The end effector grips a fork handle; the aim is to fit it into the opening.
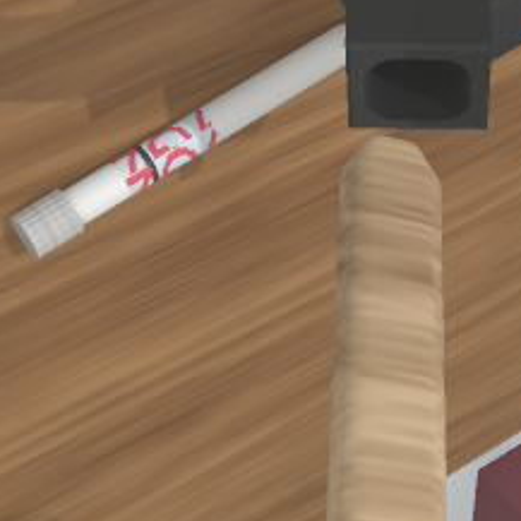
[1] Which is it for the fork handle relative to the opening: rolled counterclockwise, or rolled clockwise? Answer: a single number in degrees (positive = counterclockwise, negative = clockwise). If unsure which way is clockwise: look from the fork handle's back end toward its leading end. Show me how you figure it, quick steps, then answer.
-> Across its leading end, its midline runs from [362, 145] to [419, 158]
Matched to the opening, that would run from [361, 151] to [421, 152]
So it's rolled about 16° clockwise
Answer: -16
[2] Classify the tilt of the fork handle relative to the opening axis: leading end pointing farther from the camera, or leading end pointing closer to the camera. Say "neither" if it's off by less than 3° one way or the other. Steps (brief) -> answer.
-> Leading end at [391, 152]
30 mm back along its center line: [388, 423]
If it were straight, that would be at [388, 423]
The difference has a component of 0.0 px closer to the camera
At about 8.6 px/mm, that's 0.0 / 8.6 = 0.0 mm
Its back end leans asin(0.0 / 30) = 0° that way
Answer: neither
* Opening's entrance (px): [418, 90]
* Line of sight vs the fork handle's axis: 40°
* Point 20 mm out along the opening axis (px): [419, 249]
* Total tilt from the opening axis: 0°
